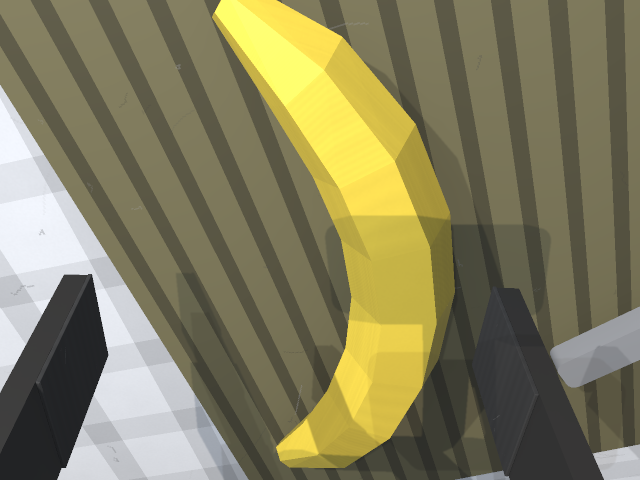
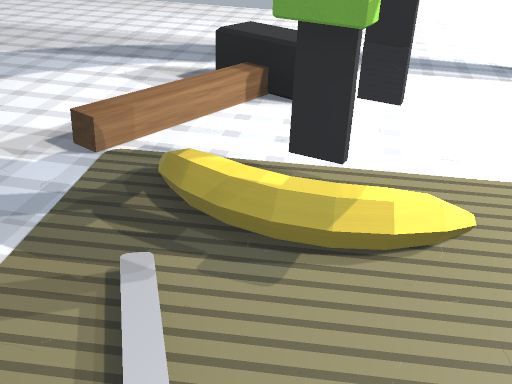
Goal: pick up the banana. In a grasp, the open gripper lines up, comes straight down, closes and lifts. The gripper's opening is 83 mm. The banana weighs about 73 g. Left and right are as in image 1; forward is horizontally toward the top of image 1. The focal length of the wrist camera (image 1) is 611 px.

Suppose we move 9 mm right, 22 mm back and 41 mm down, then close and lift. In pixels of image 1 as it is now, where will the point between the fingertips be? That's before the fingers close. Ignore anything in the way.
(329, 282)

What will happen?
It's held firmly, and lifts cleanly.

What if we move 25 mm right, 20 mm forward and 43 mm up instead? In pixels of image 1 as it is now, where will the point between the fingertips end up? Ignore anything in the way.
(457, 417)

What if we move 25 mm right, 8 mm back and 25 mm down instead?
(393, 278)

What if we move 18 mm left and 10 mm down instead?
(215, 292)

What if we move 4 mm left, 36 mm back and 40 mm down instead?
(287, 321)
